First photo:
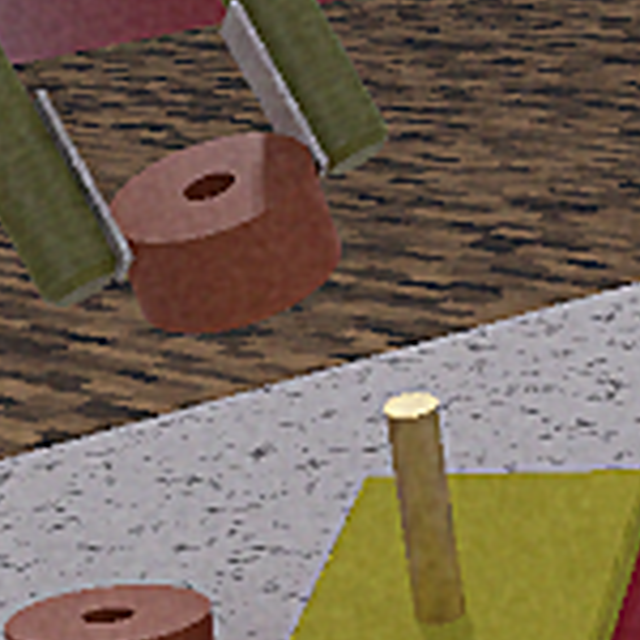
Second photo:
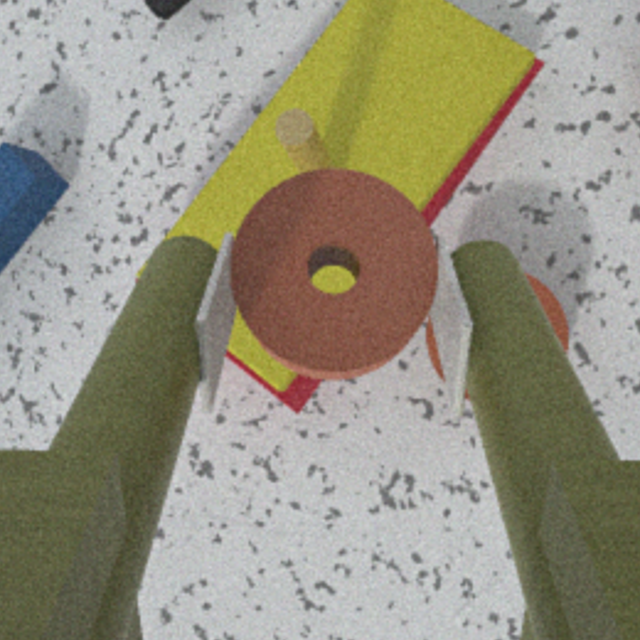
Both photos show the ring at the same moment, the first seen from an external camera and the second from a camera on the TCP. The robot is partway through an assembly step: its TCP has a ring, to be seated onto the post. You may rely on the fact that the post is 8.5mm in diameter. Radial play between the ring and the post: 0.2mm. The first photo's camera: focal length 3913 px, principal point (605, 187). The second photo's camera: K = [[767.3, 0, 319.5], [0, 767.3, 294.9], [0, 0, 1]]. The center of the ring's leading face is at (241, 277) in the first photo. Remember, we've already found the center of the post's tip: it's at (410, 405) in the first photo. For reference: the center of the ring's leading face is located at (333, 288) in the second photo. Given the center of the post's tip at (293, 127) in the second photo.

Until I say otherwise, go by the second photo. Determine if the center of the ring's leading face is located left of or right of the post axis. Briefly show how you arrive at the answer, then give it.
Leading end at (333, 288), post at (293, 127)
Gap along the axis ≈ 13.0 mm
Pushed straight on, it lands at (343, 299)
Its miss has a component of 49.9 px right
Scale that way ≈ 4.62 px/mm
Offset = 49.9 / 4.62 = 10.8 mm
Answer: Right
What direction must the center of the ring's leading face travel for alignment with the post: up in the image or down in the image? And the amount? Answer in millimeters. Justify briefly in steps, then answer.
Leading end at (333, 288), post at (293, 127)
Gap along the axis ≈ 13.0 mm
Pushed straight on, it lands at (343, 299)
Its miss has a component of 175.4 px down in the image
Scale that way ≈ 4.53 px/mm
Offset = 175.4 / 4.53 = 38.7 mm
Answer: Up, 38.7 mm
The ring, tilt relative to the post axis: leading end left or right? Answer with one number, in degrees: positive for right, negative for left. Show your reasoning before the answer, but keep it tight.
Leading end at (333, 288)
10 mm back along its center line: (333, 277)
If it were straight, that would be at (323, 277)
The difference has a component of 9.6 px right
At about 5.53 px/mm, that's 9.6 / 5.53 = 1.7 mm
Its rear end leans asin(1.7 / 10) = 10° that way, so its leading end points left
Answer: -10
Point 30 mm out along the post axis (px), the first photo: (386, 235)
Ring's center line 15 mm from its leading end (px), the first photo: (214, 201)
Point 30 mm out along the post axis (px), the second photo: (257, 62)
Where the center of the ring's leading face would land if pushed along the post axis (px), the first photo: (252, 347)
